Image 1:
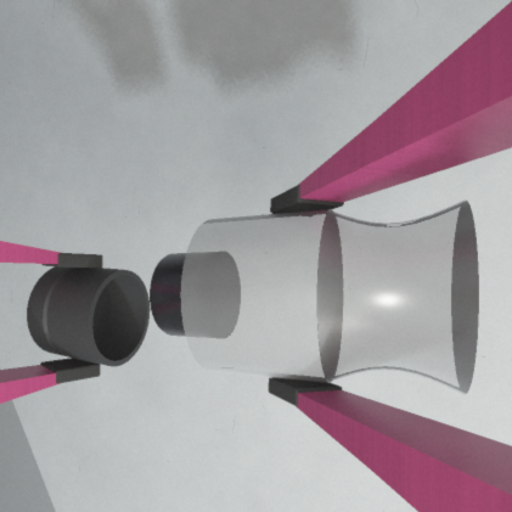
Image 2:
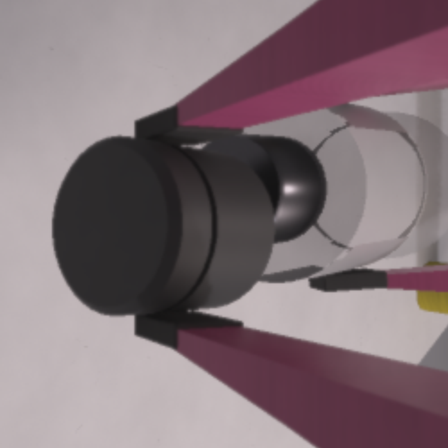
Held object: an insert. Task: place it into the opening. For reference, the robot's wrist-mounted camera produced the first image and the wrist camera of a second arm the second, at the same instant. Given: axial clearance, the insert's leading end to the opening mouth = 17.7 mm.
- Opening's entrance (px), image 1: [122, 318]
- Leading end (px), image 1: [171, 294]
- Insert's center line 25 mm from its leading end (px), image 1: [234, 295]
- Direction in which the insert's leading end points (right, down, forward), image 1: [-0.90, 0.00, 0.44]
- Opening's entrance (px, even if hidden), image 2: [201, 229]
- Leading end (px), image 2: [227, 191]
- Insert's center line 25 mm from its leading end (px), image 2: [279, 189]
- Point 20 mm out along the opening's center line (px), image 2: [250, 232]
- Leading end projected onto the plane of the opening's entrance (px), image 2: [184, 186]
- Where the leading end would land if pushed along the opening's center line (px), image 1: [132, 290]
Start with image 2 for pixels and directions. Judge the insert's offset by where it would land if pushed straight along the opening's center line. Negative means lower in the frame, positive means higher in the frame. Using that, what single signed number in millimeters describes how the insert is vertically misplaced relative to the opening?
+9.9 mm
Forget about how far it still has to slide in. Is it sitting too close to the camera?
No
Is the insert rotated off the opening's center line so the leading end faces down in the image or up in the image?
Down
